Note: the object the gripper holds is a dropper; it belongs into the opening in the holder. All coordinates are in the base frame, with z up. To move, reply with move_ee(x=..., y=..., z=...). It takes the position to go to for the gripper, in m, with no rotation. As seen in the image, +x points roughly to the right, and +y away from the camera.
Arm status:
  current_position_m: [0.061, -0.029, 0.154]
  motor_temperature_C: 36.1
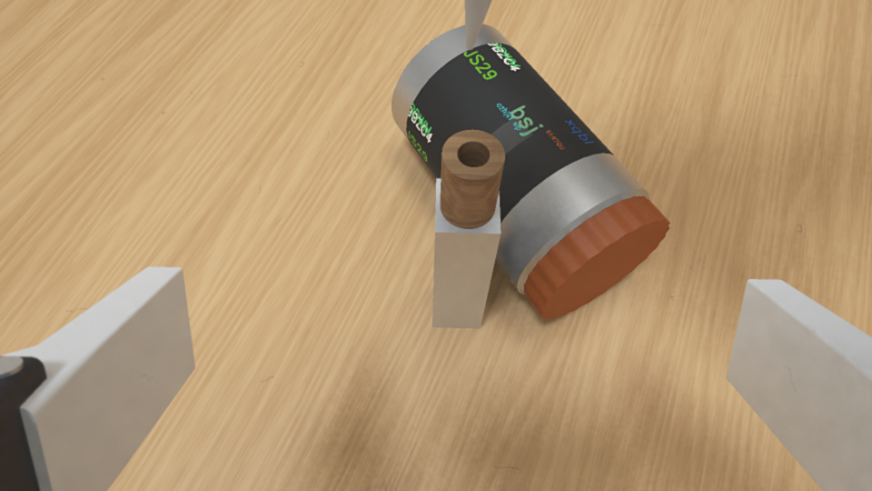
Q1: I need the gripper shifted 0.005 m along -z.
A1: move_ee(x=0.061, y=-0.029, z=0.149)
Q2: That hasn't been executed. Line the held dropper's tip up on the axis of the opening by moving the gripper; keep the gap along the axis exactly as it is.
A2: move_ee(x=0.065, y=-0.030, z=0.154)
